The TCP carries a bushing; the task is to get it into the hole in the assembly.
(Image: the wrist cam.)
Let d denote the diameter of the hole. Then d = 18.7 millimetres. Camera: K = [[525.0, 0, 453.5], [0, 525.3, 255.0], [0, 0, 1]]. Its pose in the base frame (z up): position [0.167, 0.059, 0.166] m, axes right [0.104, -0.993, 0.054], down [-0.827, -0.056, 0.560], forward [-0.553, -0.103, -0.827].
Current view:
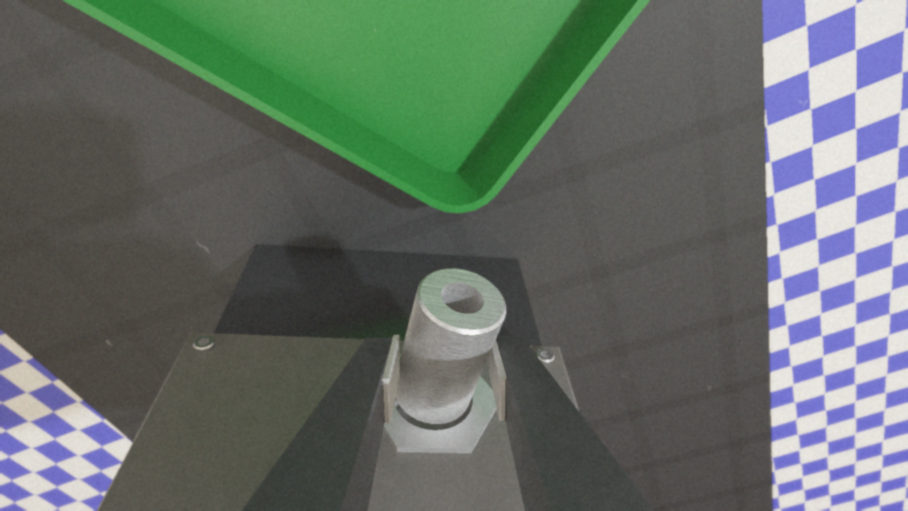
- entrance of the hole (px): (433, 397)
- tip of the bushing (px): (432, 389)
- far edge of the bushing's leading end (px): (436, 359)
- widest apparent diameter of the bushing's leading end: 78 px
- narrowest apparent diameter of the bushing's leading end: 63 px
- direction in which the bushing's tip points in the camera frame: [-0.23, 0.76, 0.61]
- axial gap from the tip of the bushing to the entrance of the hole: 0.15 cm
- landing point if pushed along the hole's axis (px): (431, 393)
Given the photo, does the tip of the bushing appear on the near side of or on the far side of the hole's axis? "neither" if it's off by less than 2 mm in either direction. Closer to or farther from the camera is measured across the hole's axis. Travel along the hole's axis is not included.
neither
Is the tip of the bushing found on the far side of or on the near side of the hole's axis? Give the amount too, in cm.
0.10 cm to the far side
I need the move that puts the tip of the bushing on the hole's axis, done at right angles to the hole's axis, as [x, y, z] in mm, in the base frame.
[0.0, -0.4, 1.0]
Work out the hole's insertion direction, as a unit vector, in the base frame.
[-1.00, 0.00, 0.00]
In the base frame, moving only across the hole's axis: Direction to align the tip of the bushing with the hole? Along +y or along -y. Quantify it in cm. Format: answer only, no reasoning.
0.04 cm -y
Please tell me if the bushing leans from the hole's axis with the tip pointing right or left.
left
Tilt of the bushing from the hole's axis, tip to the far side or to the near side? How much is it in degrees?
4.5° to the far side
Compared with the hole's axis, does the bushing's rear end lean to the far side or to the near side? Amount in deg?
4.5° to the near side
